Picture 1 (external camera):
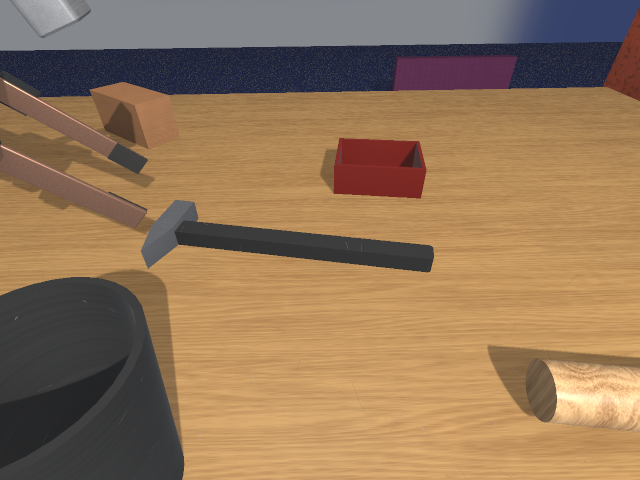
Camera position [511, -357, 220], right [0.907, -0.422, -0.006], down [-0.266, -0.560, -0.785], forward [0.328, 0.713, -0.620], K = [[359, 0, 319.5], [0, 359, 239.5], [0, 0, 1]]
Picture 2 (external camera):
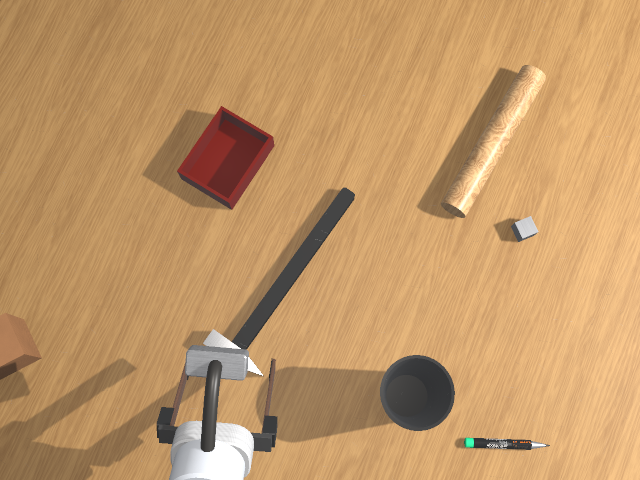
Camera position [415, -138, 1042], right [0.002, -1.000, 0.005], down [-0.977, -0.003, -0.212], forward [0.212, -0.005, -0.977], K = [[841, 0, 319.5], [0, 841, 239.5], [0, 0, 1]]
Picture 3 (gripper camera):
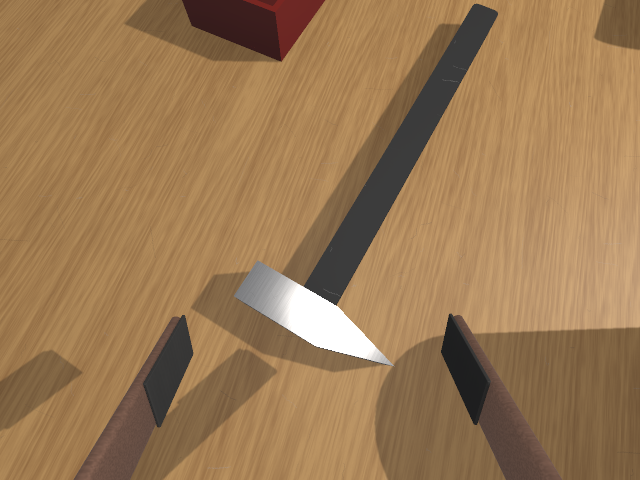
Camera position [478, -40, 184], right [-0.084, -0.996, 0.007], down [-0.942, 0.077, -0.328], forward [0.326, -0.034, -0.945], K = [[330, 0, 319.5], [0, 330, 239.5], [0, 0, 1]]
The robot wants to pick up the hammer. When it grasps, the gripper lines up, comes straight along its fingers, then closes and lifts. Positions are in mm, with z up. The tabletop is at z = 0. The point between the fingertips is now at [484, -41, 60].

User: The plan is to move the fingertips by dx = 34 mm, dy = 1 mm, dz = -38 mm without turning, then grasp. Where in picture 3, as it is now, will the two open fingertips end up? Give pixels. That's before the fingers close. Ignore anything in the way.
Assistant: [218, 268] and [400, 268]

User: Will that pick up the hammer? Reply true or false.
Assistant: false
